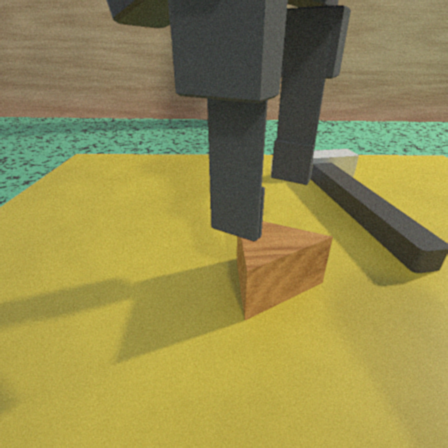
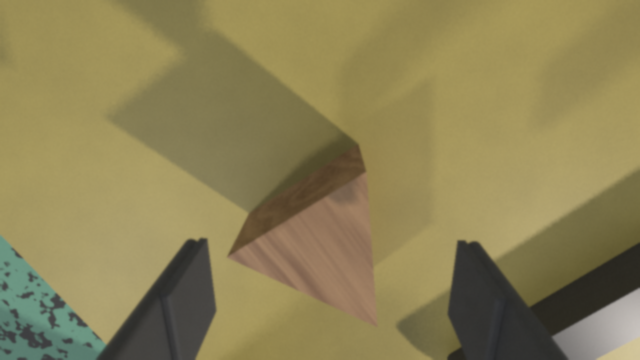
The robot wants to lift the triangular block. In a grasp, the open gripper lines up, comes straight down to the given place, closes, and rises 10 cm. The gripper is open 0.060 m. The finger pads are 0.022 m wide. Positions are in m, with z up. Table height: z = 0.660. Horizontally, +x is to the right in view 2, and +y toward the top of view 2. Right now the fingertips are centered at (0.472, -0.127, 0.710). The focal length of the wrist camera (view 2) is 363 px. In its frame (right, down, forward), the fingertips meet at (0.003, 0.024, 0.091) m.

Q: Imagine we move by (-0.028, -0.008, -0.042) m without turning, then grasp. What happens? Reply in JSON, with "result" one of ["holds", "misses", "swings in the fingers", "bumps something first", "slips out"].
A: {"result": "bumps something first"}

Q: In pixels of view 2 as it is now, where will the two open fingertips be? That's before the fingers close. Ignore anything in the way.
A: (174, 227) and (335, 228)
